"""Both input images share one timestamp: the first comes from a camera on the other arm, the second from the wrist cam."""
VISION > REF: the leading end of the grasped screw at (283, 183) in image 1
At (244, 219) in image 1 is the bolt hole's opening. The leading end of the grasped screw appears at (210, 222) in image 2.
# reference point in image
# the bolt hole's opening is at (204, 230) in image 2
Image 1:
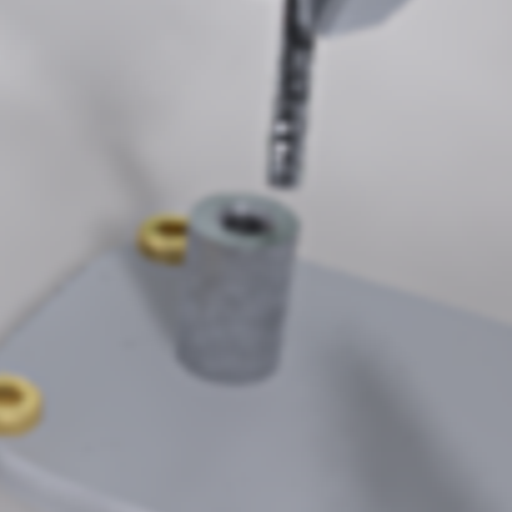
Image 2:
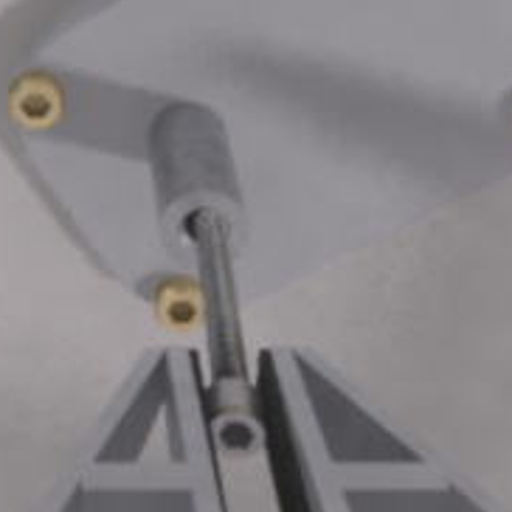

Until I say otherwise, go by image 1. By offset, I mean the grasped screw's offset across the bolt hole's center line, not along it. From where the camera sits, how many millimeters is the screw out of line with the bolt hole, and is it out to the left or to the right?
2.7 mm, to the right

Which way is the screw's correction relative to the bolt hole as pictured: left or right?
Left

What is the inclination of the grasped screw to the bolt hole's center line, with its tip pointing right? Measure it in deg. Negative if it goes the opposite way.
2

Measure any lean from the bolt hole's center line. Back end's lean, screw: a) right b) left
b

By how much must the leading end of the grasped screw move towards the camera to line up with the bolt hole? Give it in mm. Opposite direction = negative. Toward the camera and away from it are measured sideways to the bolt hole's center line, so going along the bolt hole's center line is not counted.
2.0

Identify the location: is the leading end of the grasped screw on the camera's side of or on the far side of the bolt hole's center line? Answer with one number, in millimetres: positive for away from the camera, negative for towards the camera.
2.0
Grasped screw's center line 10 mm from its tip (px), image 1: (294, 68)
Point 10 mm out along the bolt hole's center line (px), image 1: (259, 108)
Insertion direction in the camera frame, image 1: [-0.02, 0.84, 0.54]
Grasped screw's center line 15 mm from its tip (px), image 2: (229, 374)
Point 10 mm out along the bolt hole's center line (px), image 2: (221, 322)
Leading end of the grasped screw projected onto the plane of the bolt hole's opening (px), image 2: (206, 200)
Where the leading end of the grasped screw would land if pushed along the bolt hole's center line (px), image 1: (279, 211)
